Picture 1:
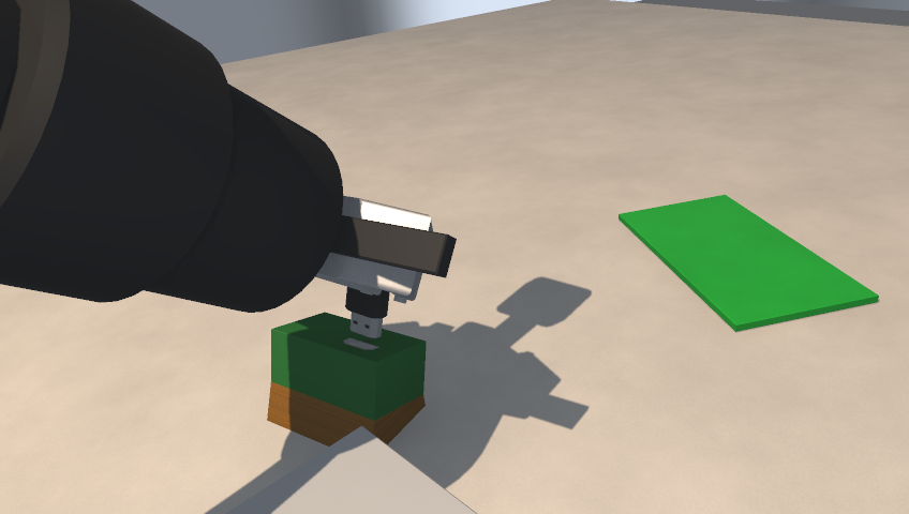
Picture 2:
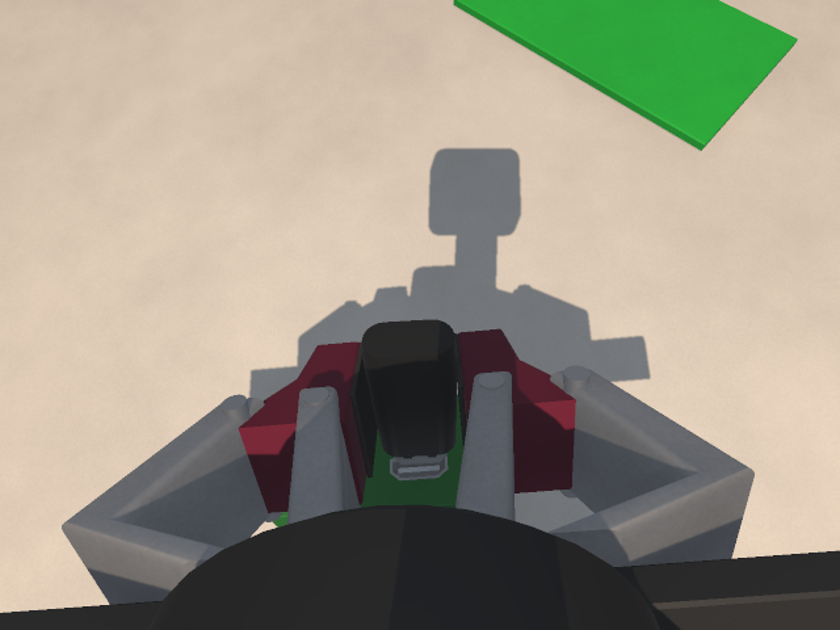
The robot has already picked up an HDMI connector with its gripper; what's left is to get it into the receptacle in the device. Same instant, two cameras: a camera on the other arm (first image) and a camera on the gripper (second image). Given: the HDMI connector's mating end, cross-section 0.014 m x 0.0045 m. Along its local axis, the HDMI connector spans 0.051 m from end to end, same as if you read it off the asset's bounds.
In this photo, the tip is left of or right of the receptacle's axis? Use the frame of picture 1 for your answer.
Right
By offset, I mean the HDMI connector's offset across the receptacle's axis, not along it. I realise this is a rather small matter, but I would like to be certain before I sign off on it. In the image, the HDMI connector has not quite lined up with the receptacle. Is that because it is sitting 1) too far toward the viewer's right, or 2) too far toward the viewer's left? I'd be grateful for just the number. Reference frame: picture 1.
1
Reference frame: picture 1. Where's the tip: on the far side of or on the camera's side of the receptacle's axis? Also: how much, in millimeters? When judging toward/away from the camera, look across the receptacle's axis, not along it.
Far side, 0.4 mm
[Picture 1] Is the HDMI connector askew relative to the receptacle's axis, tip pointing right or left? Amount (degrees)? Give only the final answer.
Left, 4 degrees
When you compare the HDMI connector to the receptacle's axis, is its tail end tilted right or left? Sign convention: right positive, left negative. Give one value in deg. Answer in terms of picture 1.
4
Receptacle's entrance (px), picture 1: (359, 344)
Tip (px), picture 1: (363, 333)
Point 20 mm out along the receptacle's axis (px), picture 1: (360, 296)
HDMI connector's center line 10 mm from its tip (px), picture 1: (366, 309)
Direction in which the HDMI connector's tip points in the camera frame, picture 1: [-0.12, 0.97, 0.22]
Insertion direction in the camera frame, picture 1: [-0.06, 0.97, 0.22]
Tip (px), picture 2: (420, 456)
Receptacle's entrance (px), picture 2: (418, 468)
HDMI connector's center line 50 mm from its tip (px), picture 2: (408, 340)
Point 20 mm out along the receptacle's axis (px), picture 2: (410, 435)
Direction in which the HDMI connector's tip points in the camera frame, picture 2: [0.03, 0.66, 0.75]
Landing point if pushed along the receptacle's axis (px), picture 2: (422, 463)
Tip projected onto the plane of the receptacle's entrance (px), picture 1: (363, 344)
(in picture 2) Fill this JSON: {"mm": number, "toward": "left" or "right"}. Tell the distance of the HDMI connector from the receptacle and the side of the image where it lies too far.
{"mm": 1.2, "toward": "right"}
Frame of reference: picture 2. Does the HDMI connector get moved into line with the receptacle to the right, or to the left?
left
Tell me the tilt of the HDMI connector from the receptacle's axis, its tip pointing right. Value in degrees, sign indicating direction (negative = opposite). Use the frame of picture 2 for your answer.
-3
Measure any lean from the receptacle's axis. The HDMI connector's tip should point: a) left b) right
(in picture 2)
b
